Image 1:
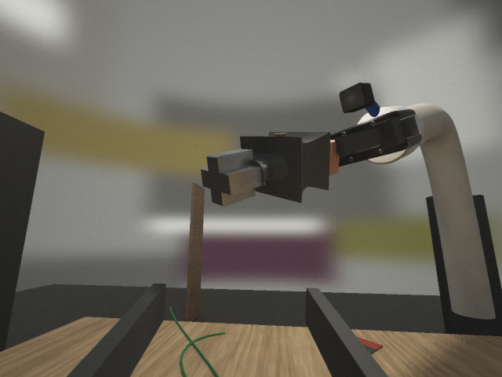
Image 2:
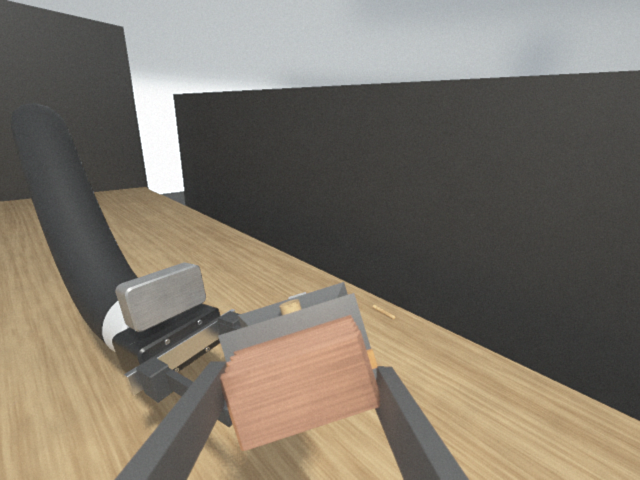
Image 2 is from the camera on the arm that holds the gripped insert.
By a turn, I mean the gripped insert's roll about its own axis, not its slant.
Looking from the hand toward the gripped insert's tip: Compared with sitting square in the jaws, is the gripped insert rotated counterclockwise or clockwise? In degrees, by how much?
counterclockwise, 20°
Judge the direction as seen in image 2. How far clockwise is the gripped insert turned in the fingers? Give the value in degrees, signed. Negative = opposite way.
-20
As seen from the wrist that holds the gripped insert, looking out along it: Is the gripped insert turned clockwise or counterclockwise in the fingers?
counterclockwise
